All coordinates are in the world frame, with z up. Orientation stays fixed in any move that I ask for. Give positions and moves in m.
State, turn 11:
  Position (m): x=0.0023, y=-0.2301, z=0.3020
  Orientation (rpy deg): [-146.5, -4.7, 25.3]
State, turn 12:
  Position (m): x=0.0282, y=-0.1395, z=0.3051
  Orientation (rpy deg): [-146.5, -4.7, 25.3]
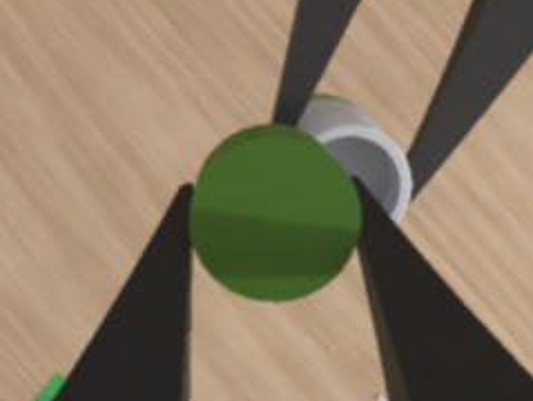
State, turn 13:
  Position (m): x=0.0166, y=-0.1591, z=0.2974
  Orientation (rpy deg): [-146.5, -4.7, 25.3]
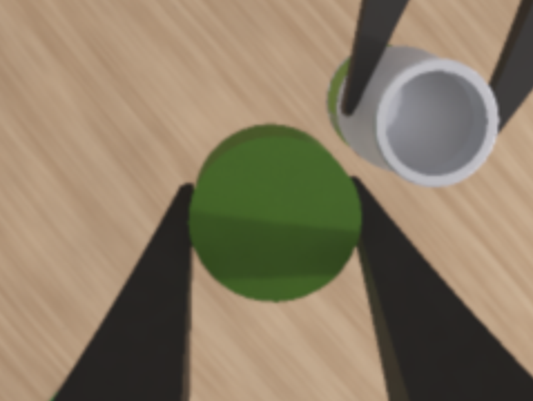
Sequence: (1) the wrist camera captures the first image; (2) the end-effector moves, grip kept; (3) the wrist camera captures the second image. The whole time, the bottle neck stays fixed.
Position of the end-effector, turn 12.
x=0.0282, y=-0.1395, z=0.3051
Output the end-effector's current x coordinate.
0.0166
